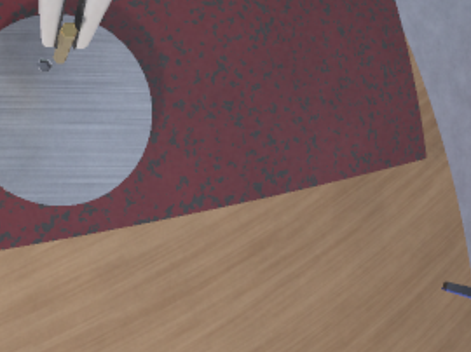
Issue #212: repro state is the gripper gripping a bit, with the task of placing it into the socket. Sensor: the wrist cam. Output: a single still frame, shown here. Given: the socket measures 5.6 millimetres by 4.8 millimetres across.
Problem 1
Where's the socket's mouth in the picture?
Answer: x=44, y=65
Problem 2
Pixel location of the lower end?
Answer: x=60, y=57
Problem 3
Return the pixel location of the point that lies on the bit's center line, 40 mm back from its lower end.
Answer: x=68, y=30
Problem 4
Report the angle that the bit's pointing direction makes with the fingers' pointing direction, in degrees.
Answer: 36°
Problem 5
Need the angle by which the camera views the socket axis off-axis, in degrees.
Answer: 16°
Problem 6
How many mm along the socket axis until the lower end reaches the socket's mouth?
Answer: Unclear from this far: about 14 to 36 mm. A closer look would settle it.
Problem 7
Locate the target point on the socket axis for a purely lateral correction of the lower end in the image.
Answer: x=55, y=49
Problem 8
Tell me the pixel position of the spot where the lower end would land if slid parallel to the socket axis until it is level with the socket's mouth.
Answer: x=48, y=73
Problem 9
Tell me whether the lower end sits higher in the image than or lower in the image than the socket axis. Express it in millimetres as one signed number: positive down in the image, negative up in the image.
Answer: +3.0
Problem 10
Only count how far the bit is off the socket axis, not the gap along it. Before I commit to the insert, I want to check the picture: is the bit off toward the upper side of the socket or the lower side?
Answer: It's off toward the lower side in the picture.
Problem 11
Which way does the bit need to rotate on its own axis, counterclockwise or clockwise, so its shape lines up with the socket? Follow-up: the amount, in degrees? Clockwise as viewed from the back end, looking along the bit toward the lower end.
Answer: Unclear from this view: probably between 26° clockwise and 9° counterclockwise. A closer look or another angle would help.
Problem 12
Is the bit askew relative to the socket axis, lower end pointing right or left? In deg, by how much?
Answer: right, 7°
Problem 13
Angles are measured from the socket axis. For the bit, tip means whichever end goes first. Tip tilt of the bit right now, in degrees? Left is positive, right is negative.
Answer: -7°
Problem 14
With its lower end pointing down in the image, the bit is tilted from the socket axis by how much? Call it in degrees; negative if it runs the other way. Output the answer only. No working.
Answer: -4
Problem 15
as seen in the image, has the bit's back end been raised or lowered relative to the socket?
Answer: it's been lowered.
